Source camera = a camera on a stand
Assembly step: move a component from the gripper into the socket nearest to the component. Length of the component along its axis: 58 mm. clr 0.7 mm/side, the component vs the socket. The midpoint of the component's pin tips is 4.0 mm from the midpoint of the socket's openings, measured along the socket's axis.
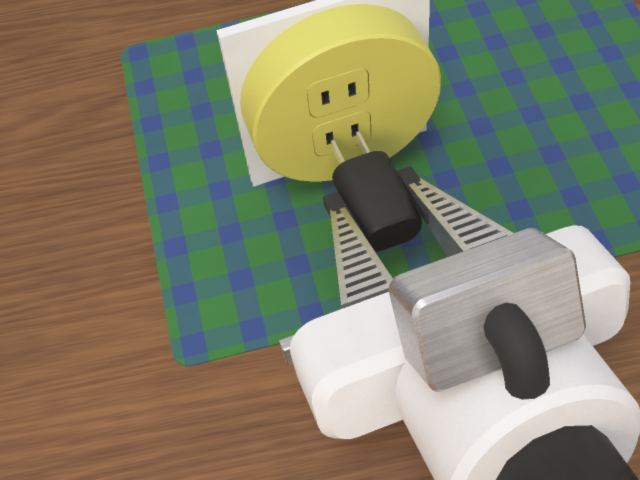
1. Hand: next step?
It's lined up and straight, so guide it straight in.
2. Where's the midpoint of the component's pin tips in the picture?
(345, 139)
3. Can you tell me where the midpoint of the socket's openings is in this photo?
(342, 134)
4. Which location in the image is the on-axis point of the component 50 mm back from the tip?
(386, 220)
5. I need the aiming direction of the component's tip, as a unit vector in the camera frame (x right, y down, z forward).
[-0.35, -0.77, 0.53]
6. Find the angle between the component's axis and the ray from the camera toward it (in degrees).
53 degrees
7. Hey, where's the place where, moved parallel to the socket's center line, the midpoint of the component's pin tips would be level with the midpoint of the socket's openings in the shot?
(342, 133)
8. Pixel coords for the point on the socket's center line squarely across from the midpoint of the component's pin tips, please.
(345, 140)
